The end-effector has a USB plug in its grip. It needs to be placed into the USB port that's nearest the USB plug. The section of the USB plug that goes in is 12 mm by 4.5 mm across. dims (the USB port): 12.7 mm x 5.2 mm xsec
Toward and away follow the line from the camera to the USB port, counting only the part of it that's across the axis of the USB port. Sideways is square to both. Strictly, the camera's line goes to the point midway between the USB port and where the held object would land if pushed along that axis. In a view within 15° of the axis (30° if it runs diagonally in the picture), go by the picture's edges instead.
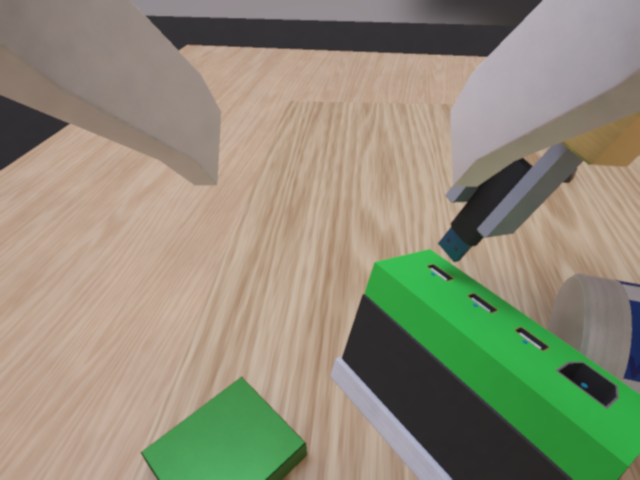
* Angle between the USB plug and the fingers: 4°
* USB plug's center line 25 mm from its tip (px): (480, 213)
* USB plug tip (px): (448, 252)
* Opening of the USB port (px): (440, 272)
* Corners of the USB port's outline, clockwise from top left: (426, 266), (433, 264), (454, 278), (447, 281)

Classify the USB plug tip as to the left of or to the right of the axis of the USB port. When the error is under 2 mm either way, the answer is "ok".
ok

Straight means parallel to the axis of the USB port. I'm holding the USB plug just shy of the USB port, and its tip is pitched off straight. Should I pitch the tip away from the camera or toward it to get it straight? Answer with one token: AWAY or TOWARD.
TOWARD

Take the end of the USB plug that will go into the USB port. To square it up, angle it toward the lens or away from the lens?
Toward the lens

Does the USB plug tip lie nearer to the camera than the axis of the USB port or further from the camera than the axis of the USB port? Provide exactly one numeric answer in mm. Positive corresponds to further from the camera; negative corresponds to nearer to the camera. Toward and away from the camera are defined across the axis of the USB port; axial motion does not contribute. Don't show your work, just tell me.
-1.1
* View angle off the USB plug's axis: 58°

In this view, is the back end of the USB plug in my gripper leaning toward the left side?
No

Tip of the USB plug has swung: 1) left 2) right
1
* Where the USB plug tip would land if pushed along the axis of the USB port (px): (439, 273)
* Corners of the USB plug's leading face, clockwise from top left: (437, 243), (443, 242), (459, 261), (453, 263)
